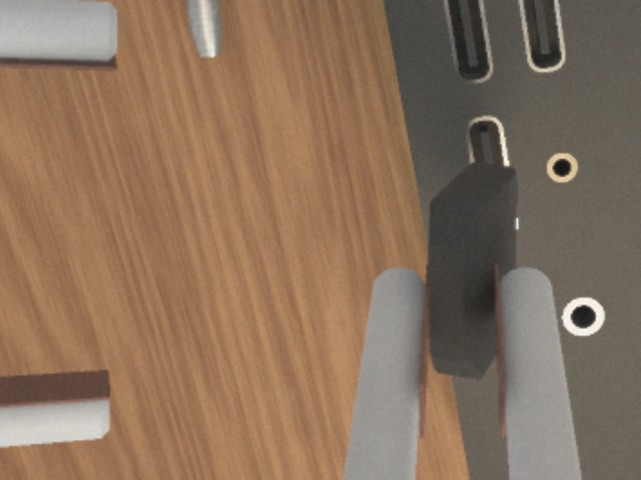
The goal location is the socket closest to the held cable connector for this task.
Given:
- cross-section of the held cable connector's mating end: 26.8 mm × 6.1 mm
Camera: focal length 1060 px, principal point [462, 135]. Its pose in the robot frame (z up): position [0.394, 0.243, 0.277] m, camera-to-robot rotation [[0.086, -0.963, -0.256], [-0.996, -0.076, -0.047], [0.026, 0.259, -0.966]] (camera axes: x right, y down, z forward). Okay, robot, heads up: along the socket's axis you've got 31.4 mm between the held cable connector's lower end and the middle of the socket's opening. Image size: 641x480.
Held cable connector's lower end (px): [501, 234]
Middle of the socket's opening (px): [491, 179]
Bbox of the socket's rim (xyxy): [469, 120, 513, 236]
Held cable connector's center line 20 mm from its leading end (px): [469, 274]
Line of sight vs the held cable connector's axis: 27 degrees
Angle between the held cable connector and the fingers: 19 degrees
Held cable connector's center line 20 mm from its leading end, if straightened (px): [508, 273]
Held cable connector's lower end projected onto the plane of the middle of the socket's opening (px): [493, 185]
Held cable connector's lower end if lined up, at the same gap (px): [500, 227]
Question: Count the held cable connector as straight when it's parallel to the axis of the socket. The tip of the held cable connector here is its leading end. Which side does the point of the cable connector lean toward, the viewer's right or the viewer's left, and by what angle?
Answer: The viewer's right, 20°
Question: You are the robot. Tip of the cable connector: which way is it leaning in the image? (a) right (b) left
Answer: a
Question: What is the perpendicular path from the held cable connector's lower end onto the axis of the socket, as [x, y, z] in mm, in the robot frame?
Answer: [1.5, 0.4, 0.0]
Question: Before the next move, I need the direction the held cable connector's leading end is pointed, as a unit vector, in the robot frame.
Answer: [0.06, -0.34, -0.94]
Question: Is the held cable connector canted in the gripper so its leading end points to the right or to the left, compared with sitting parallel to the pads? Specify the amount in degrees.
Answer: 19 degrees right
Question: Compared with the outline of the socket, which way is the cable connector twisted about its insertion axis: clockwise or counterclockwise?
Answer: It's twisted clockwise.
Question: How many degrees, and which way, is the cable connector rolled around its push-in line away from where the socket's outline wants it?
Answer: 9° clockwise.
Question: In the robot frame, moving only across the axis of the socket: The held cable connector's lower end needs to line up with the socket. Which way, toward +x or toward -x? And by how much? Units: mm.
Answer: 1.5 mm +x
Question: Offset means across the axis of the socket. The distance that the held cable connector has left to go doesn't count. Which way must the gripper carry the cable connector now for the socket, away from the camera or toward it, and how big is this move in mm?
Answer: Toward the camera, 1.5 mm.
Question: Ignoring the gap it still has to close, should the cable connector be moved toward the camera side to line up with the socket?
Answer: Yes
